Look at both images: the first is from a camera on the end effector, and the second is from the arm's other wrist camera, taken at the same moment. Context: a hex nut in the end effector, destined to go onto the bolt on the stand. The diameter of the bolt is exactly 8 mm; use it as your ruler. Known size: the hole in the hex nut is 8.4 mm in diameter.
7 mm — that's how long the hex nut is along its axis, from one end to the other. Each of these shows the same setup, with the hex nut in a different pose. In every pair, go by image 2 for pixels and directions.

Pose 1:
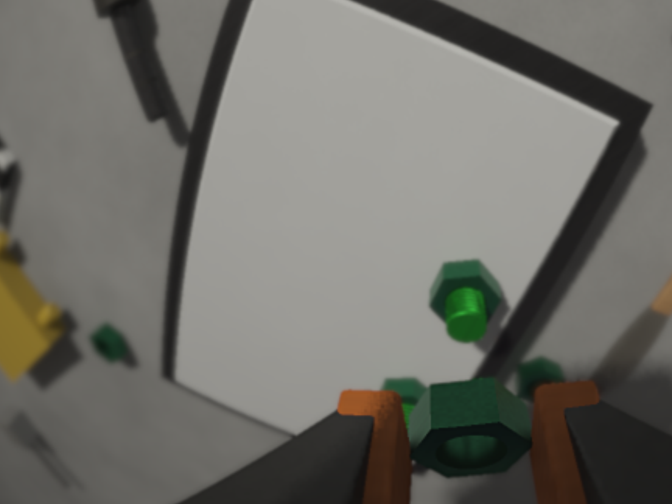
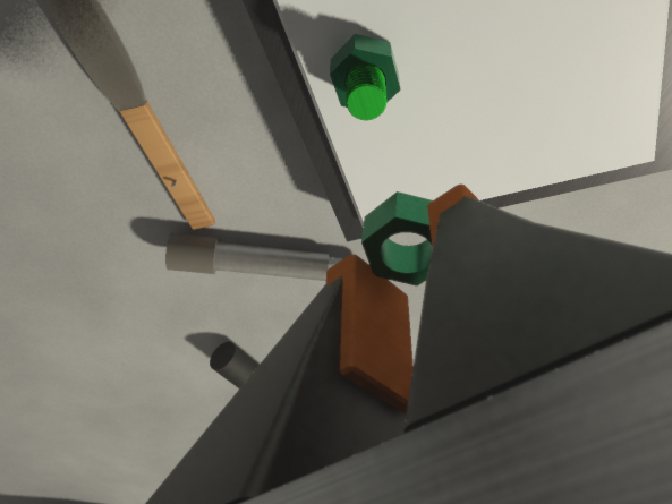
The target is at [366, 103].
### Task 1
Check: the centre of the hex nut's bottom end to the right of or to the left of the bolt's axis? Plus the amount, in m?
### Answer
0.0057 m right

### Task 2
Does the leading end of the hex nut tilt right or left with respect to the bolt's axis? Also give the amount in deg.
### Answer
5 deg right

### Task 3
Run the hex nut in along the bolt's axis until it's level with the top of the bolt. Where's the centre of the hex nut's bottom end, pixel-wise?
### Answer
[397, 132]

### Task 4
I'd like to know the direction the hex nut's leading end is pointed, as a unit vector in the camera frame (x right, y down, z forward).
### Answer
[0.08, -0.67, 0.74]

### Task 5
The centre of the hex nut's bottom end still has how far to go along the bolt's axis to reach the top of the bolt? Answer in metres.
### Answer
0.0280 m

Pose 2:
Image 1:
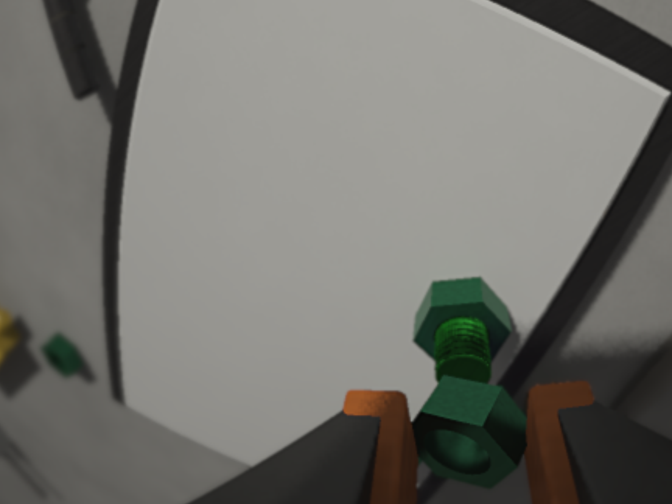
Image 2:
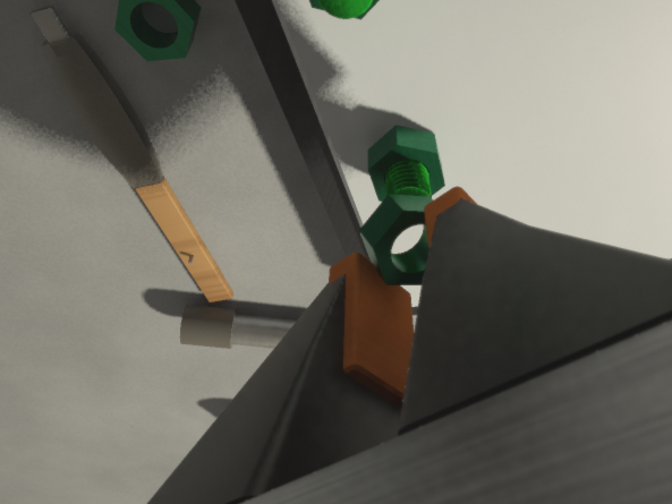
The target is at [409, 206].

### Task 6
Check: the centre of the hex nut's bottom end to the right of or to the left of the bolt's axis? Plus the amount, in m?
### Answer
0.0020 m left

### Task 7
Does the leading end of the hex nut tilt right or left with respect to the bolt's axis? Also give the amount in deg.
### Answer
20 deg left

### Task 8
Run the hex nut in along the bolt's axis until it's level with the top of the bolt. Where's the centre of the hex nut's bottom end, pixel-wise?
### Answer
[398, 207]

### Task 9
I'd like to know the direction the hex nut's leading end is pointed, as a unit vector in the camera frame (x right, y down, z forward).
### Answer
[-0.32, -0.47, 0.82]

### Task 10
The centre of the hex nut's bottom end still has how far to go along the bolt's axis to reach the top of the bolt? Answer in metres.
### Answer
0.0061 m

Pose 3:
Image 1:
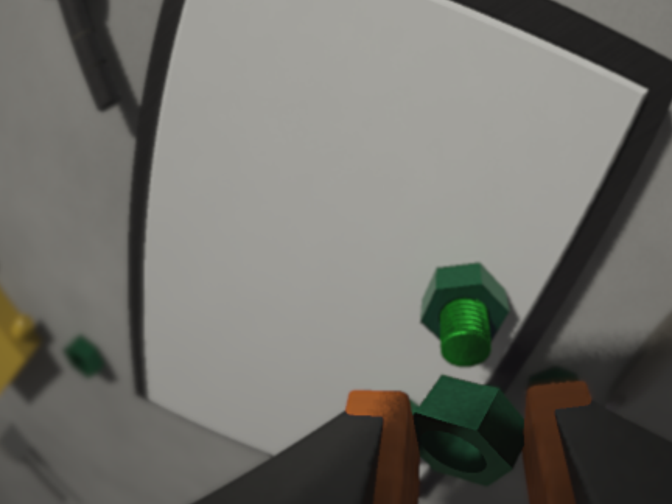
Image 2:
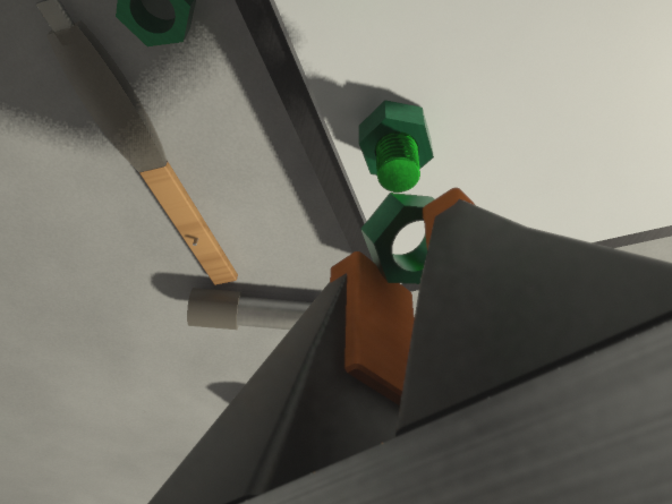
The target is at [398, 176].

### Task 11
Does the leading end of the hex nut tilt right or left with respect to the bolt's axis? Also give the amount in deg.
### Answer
19 deg left

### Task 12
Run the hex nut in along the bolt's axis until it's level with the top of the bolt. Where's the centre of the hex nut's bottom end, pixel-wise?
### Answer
[398, 183]

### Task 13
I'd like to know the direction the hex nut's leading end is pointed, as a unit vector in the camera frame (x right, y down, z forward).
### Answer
[-0.30, -0.40, 0.87]

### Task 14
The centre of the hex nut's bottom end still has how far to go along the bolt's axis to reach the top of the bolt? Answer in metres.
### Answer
0.0131 m

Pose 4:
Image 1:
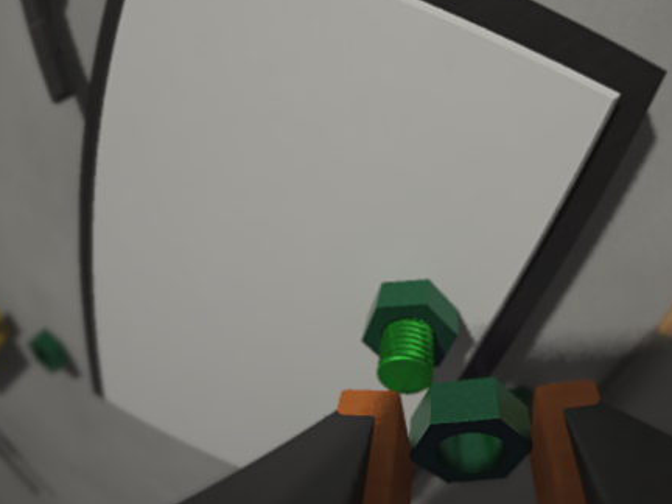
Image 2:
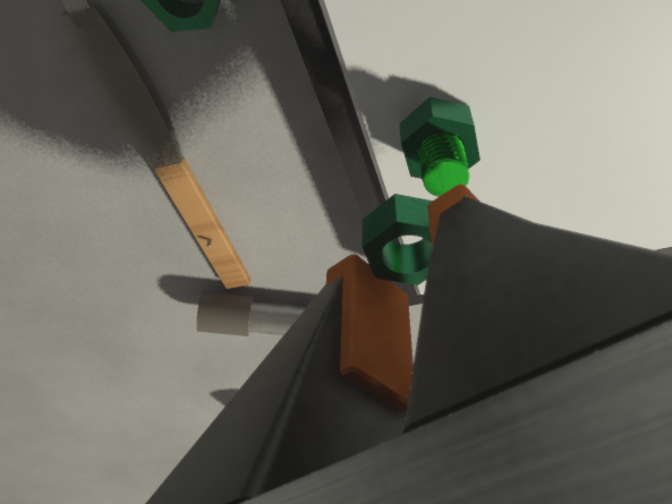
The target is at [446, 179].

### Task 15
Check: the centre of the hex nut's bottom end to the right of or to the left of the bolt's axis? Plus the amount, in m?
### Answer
0.0076 m left

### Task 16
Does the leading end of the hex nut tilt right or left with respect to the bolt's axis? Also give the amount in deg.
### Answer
0 deg

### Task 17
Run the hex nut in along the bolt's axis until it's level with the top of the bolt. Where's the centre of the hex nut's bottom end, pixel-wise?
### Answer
[403, 203]

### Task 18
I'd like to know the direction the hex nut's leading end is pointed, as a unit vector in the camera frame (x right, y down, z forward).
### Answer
[-0.01, -0.72, 0.70]

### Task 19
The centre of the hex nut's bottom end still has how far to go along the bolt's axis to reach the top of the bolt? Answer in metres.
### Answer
0.0059 m

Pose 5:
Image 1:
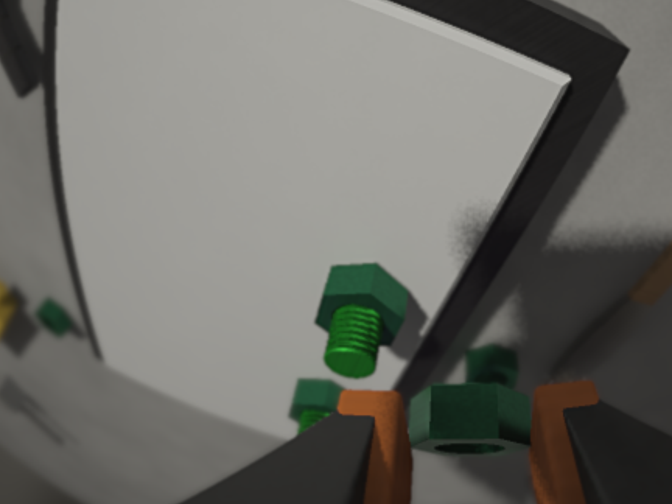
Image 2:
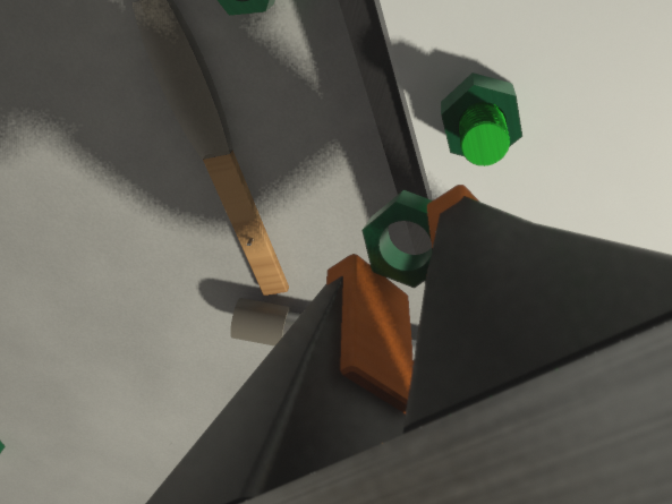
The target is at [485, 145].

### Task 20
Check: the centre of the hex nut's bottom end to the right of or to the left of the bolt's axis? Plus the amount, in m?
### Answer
0.0121 m left

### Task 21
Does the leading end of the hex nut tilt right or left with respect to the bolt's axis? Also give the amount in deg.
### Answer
7 deg right

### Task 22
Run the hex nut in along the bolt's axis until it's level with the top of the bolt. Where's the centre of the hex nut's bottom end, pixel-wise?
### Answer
[414, 211]

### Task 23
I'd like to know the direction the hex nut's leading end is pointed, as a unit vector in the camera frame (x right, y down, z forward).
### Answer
[0.25, -0.39, 0.89]

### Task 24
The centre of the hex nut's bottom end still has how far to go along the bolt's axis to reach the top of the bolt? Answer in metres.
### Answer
0.0066 m
